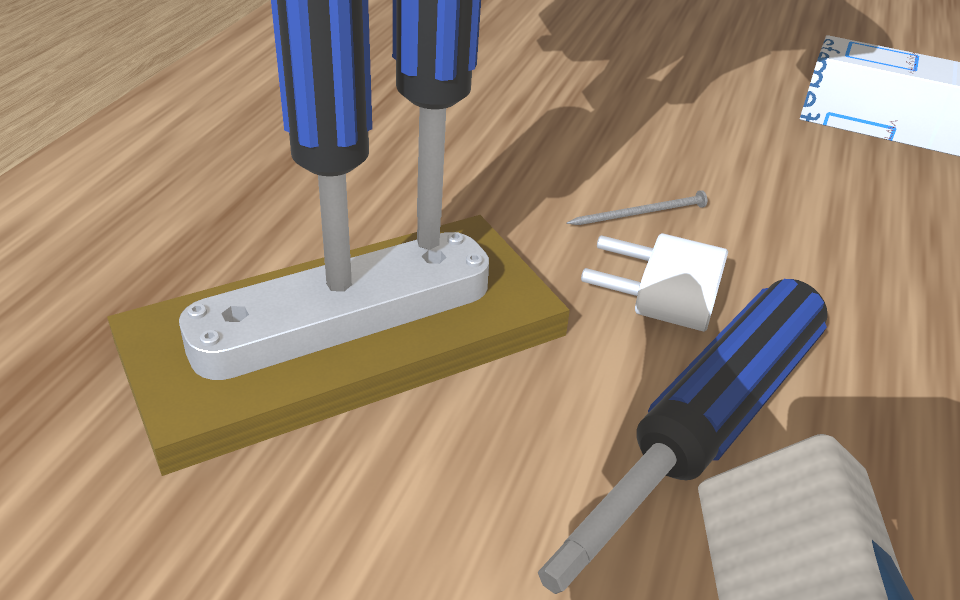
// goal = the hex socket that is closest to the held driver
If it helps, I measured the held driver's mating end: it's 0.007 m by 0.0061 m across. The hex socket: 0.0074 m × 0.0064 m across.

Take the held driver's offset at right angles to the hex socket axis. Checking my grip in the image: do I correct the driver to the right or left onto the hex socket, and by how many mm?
Right, 1.8 mm
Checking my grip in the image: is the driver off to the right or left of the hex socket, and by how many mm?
Left, 1.8 mm
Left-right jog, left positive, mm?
-1.8 mm
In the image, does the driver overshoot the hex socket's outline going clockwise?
Yes.
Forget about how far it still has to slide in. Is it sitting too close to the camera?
No
